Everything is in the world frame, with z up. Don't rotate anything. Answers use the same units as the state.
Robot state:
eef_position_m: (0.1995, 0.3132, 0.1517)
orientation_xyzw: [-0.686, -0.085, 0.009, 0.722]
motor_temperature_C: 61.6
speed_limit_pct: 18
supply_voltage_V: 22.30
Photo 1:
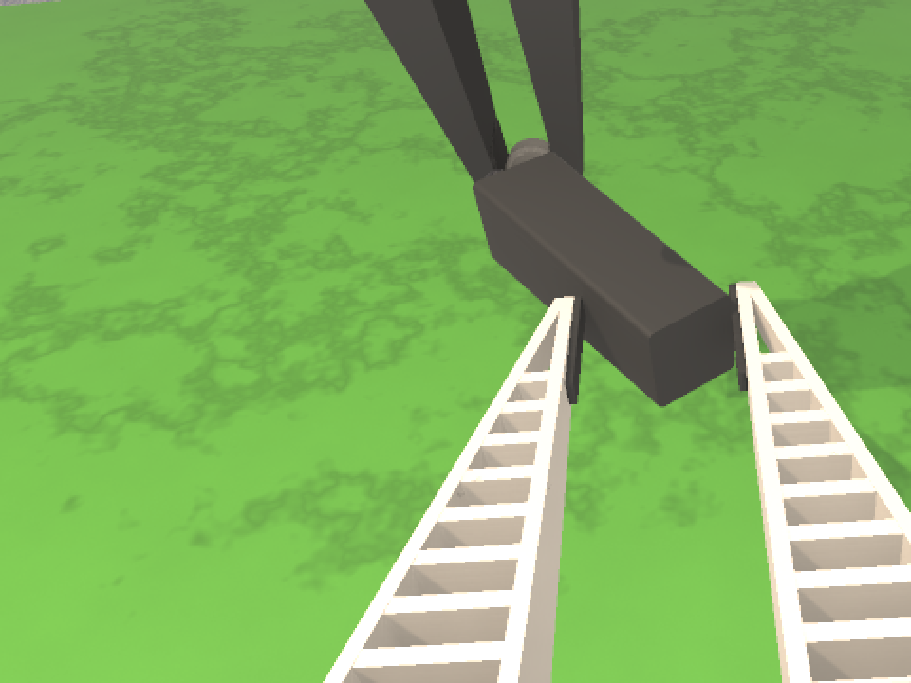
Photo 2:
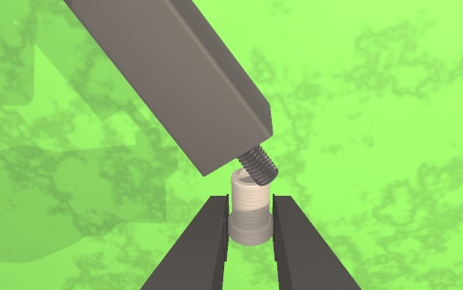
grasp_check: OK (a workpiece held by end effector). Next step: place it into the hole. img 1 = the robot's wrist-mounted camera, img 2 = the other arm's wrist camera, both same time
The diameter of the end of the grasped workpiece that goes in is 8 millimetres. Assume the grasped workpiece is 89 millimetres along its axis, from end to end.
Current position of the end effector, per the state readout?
(0.1995, 0.3132, 0.1517)
